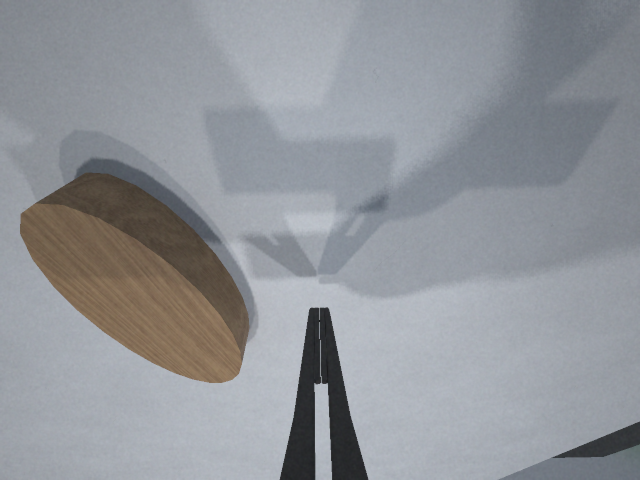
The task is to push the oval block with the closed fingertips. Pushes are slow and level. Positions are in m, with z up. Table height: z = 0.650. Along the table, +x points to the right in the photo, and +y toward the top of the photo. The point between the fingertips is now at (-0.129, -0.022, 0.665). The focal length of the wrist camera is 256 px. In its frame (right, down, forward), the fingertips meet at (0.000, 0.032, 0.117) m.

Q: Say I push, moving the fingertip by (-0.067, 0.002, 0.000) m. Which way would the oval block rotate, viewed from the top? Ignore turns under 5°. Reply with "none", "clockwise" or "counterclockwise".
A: none

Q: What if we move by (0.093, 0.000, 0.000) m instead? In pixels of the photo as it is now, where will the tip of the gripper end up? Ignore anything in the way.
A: (519, 305)

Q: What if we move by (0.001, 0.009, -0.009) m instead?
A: (320, 280)

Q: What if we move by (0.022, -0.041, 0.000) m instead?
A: (358, 353)

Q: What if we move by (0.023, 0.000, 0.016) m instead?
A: (377, 340)
